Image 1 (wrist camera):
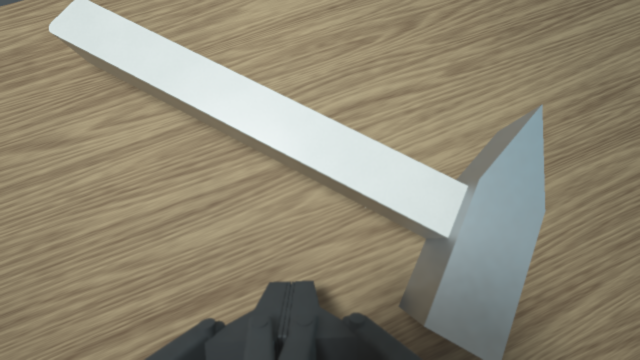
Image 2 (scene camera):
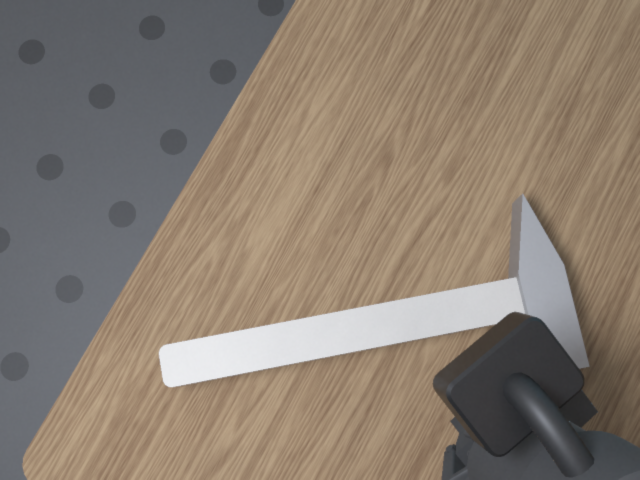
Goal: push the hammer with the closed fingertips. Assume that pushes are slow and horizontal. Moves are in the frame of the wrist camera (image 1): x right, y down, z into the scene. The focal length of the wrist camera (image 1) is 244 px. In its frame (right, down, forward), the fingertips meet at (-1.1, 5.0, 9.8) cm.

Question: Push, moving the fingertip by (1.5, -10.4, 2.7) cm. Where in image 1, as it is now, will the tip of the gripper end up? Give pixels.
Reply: (327, 73)

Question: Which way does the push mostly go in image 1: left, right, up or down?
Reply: up

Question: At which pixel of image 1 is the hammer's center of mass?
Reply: (445, 219)

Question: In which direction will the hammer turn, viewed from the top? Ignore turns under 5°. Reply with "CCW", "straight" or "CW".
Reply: CW

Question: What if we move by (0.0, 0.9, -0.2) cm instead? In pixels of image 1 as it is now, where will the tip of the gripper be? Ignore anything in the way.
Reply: (291, 328)

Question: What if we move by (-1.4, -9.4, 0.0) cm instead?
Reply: (256, 70)

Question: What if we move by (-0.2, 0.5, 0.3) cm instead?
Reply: (287, 311)

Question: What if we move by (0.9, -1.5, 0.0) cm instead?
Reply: (315, 267)
